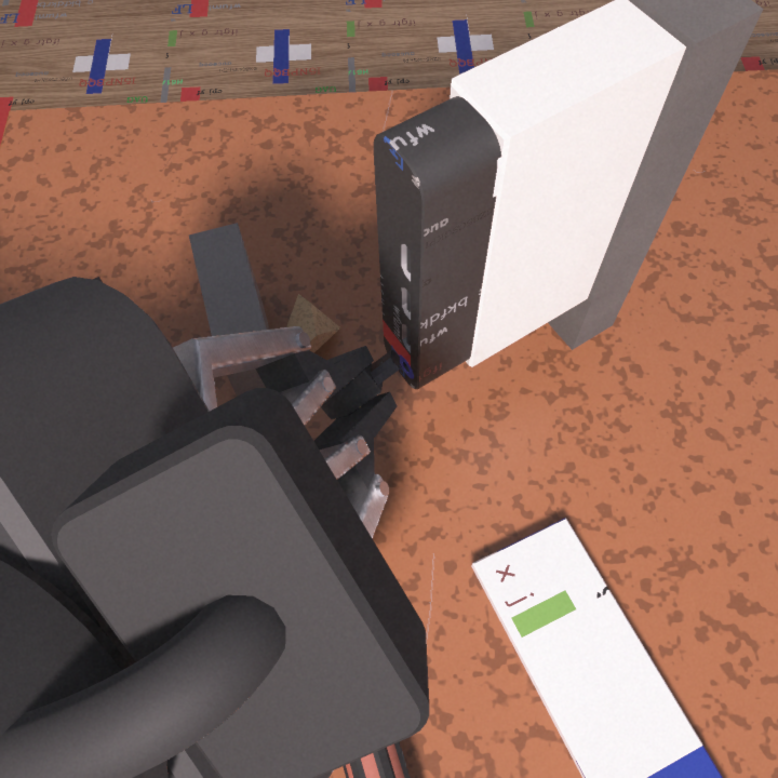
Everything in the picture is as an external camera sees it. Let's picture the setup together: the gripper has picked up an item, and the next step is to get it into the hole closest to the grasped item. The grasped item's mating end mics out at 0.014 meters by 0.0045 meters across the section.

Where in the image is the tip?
(395, 358)

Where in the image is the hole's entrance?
(406, 337)

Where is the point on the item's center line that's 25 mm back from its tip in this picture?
(337, 401)

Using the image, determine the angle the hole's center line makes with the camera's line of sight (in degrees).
74°

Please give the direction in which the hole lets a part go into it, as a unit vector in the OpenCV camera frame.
[0.84, -0.49, 0.23]

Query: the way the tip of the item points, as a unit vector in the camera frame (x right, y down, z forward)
[0.79, -0.57, -0.22]

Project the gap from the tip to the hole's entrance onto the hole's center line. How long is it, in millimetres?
7.7 mm

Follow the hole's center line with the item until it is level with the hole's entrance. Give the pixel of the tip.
(415, 347)

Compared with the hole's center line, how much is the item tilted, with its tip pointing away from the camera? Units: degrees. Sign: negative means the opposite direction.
-26

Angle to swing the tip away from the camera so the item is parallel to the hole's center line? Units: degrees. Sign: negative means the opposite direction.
26

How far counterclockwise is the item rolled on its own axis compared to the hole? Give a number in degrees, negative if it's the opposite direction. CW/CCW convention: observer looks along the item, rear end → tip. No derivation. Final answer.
-37

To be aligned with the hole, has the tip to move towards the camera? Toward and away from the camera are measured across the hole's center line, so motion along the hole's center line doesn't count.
no

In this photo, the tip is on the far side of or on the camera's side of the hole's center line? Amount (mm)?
camera's side, 3.5 mm

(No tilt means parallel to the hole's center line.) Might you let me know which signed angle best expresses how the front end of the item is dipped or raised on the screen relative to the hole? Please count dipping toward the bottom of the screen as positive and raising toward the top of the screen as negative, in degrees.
-7°

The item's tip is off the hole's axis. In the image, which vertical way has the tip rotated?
Up
